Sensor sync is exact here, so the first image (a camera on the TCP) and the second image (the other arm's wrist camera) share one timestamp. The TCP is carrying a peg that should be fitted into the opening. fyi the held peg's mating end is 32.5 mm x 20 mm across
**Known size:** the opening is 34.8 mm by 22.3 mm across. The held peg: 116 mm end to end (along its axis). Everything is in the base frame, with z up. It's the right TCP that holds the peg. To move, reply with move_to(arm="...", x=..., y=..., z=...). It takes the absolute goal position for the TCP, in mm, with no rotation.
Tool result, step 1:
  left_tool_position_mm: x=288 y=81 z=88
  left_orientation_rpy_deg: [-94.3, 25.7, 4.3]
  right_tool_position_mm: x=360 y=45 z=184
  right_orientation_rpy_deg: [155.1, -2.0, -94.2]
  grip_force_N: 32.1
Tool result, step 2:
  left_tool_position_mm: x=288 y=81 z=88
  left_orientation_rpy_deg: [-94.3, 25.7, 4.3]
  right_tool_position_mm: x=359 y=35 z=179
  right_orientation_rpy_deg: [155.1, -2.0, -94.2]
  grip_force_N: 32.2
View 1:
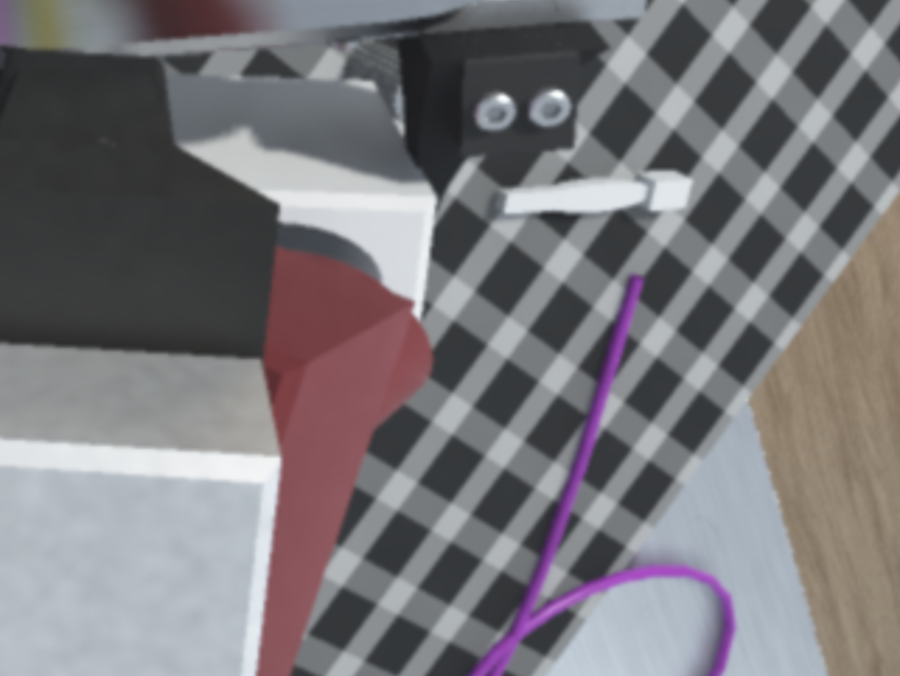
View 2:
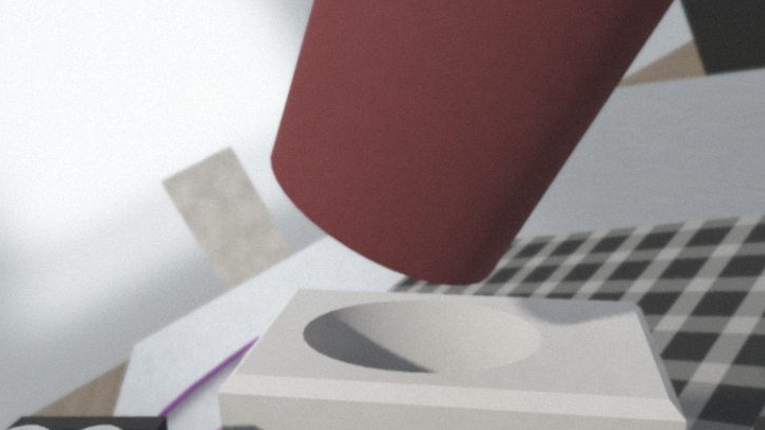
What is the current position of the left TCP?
x=288 y=81 z=88

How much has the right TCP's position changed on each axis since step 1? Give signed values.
x=-1 y=-10 z=-5
